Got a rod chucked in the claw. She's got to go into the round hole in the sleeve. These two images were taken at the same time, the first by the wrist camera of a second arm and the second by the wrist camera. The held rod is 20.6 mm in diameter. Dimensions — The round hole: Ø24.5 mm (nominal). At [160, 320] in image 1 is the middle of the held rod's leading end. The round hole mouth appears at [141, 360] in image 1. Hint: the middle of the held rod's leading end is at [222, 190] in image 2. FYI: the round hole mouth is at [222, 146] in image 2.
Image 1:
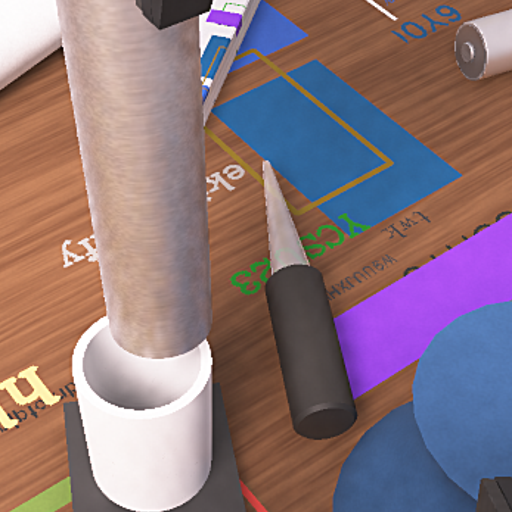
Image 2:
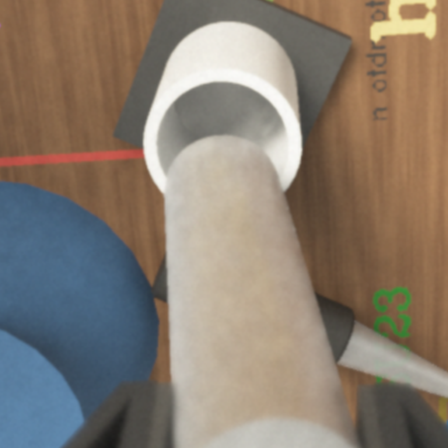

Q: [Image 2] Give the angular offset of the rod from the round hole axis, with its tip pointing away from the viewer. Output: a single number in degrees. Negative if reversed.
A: -1

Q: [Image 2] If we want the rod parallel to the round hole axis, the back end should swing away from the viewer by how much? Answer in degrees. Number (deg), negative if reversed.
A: -1

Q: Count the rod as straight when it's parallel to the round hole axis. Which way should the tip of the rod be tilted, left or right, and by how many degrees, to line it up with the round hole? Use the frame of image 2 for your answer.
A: Right, 6 degrees

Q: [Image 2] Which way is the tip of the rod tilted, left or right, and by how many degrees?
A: Left, 6 degrees

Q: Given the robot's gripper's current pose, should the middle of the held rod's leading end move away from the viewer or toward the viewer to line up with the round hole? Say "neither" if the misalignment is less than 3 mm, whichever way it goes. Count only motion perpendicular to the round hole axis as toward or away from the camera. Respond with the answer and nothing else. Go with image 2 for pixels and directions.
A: toward

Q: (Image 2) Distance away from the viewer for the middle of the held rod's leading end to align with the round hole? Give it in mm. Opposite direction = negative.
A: -5
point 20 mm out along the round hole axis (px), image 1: [135, 297]
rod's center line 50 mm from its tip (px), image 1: [137, 98]
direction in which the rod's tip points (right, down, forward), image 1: [0.04, 0.63, 0.78]
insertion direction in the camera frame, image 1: [0.01, 0.55, 0.83]
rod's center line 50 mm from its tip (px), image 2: [244, 324]
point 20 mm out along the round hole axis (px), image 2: [217, 183]
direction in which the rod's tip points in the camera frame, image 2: [-0.09, -0.47, 0.88]
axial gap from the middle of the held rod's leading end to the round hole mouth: 9 mm
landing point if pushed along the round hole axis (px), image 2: [224, 173]
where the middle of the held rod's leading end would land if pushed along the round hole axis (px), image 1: [162, 349]

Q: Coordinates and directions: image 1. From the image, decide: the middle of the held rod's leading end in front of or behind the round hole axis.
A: behind

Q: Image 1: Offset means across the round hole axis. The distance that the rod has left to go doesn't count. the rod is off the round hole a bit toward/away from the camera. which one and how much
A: away, 3 mm
